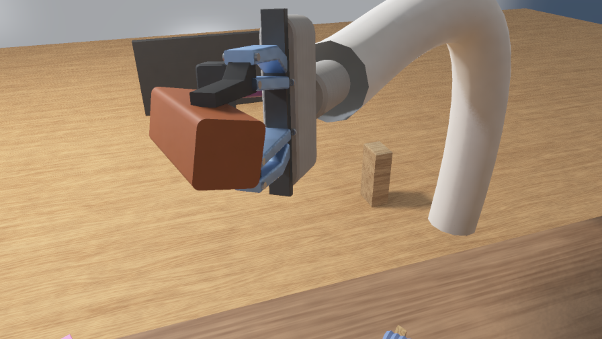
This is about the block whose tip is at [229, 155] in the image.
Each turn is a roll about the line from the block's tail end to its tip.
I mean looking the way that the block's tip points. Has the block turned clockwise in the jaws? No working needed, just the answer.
no
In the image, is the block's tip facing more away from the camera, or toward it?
toward
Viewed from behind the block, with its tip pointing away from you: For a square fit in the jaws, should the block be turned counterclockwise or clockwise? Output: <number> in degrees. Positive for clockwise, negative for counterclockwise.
10
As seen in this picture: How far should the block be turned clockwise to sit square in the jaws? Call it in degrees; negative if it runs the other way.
-10
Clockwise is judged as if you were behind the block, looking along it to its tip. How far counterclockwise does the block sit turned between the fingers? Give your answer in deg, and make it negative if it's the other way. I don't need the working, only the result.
10
